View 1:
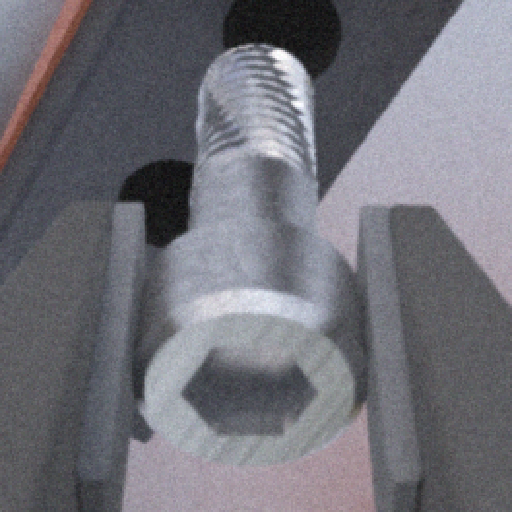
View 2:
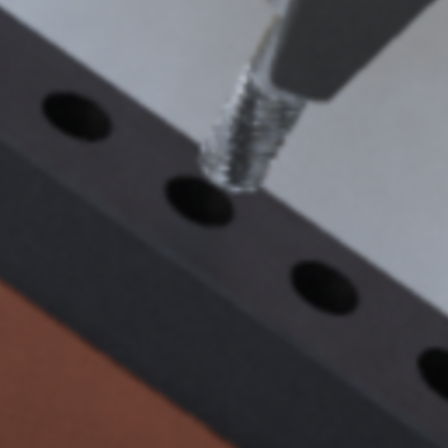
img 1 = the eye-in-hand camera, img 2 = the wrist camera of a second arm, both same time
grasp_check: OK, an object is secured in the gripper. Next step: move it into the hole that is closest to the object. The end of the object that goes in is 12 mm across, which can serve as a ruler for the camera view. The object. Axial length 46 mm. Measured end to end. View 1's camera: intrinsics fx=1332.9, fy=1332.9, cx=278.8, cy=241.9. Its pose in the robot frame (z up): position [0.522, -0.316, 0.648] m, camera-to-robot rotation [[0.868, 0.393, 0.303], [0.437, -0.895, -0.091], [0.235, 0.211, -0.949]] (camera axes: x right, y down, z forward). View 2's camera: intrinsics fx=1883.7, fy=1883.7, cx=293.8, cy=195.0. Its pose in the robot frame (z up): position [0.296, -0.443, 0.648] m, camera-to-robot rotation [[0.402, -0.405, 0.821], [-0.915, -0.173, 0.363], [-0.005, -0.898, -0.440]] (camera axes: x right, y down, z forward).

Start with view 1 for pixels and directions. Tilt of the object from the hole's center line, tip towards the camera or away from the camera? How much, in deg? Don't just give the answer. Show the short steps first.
If it were straight, the object would be seen about 30° from end-on
It's seen about 30° from end-on
Its rear end leans 30 - 30 = 0°
Answer: 0°
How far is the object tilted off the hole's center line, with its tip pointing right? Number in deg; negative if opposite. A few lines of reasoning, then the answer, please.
Tip at (256, 91)
30 mm back along its center line: (252, 264)
If it were straight, that would be at (255, 265)
The difference has a component of 3.2 px left
At about 11.48 px/mm, that's 3.2 / 11.48 = 0.3 mm
Its rear end leans asin(0.3 / 30) = 1° that way, so its tip points right
Answer: 1
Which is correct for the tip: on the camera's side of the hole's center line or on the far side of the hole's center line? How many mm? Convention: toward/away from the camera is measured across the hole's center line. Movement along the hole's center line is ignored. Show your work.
View 1: tip at (256, 91), hole at (282, 34)
View 2: tip at (229, 170), hole at (199, 201)
Let g be the gap along the axis, d the offset away from view 1's camera, and s the offset to the right in view 1
s ≈ -2.8 mm
In view 1 it looks 5.8 mm out along the axis: 0.46 g + 0.89 d + 0.02 s = 5.8
In view 2 it looks 7.0 mm out along the axis: 0.82 g + 0.18 d + 0.55 s = 7.0
Solving: g = 10.1 mm, d = 1.4 mm
Answer: 1.4 mm to the far side
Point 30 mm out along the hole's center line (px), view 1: (286, 186)
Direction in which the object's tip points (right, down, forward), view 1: [0.00, -0.60, 0.80]
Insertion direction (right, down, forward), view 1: [-0.01, -0.60, 0.80]
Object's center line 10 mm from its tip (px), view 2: (253, 127)
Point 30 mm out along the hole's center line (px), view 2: (269, 70)
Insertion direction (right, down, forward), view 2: [-0.41, 0.72, 0.56]
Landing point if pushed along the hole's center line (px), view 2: (206, 213)
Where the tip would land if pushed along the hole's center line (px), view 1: (257, 45)
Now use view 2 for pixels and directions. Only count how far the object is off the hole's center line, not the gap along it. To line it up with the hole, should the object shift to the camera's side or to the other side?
the other side
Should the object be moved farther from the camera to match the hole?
Yes
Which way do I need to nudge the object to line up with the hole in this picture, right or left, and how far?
Left, 2.1 mm
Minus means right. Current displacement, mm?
-2.1 mm
